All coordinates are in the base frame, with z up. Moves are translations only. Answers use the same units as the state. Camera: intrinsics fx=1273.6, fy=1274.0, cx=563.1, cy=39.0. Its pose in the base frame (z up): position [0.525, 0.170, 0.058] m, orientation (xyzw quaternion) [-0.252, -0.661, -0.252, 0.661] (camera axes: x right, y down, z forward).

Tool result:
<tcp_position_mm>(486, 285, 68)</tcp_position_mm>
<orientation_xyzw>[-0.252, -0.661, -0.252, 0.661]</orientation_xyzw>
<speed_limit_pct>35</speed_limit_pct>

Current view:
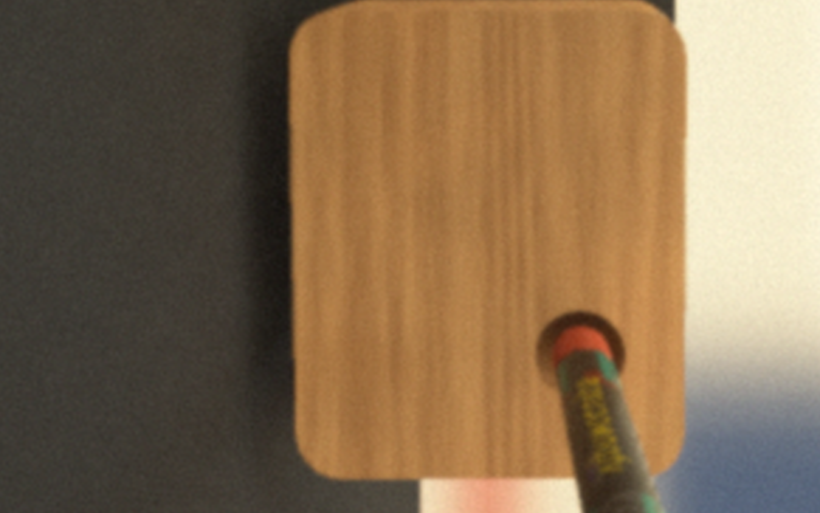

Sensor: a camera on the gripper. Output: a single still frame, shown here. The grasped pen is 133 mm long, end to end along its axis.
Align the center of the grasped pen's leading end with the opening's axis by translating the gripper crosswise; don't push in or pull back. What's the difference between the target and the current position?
(2, 3, 0)
